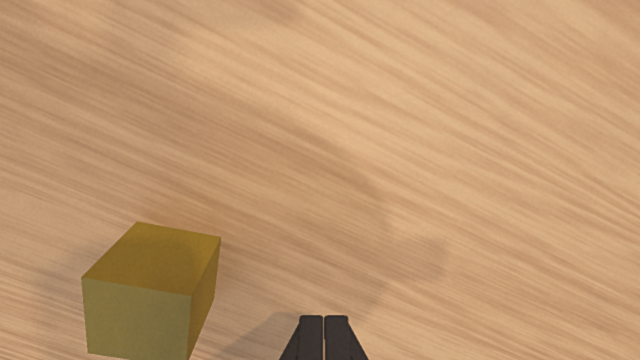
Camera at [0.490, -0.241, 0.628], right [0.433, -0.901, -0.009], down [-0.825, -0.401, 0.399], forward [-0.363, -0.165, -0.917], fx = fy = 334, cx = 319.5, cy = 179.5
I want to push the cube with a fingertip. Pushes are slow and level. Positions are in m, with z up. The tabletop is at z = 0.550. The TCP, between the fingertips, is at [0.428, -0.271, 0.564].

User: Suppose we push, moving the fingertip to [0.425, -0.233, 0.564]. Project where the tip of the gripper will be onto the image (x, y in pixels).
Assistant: [177, 282]

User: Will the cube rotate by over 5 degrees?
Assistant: Yes.
